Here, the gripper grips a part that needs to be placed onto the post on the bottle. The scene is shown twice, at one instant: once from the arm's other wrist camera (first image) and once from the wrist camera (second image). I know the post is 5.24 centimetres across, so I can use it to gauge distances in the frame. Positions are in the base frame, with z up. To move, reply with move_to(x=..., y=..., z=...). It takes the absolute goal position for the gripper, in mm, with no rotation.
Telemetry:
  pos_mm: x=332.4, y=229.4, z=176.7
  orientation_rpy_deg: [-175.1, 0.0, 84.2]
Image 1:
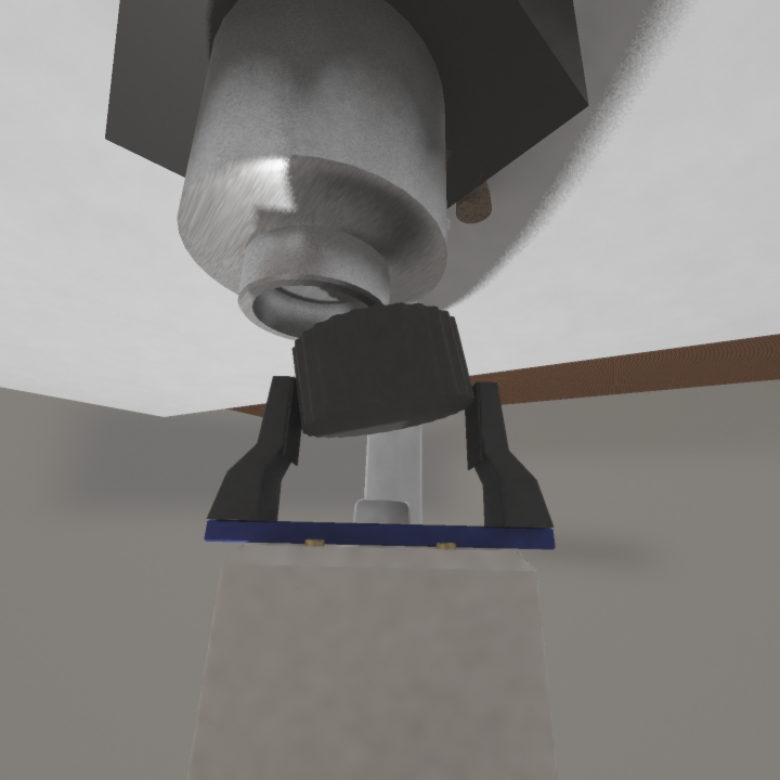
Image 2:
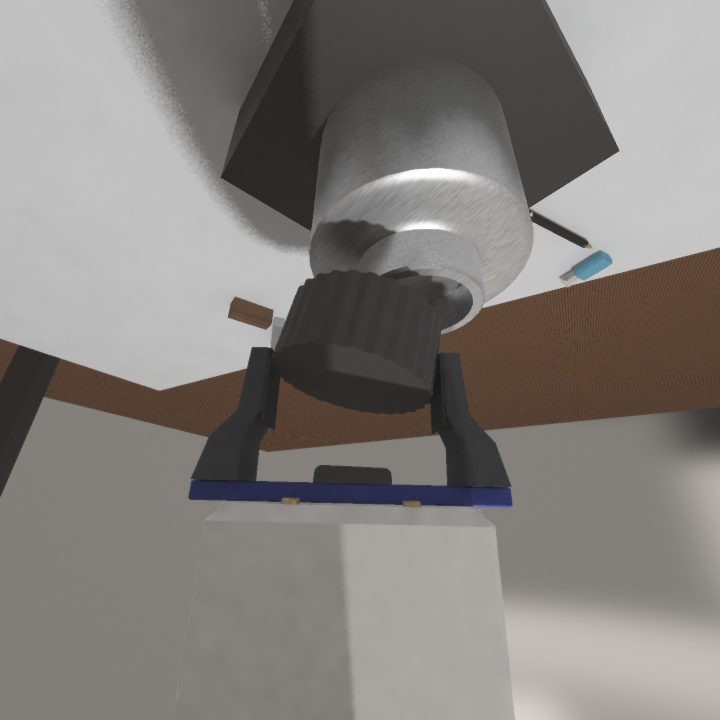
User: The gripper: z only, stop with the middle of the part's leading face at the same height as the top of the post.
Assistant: move_to(x=332.4, y=229.4, z=168.5)

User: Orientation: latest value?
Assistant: [-175.1, 0.0, 84.2]
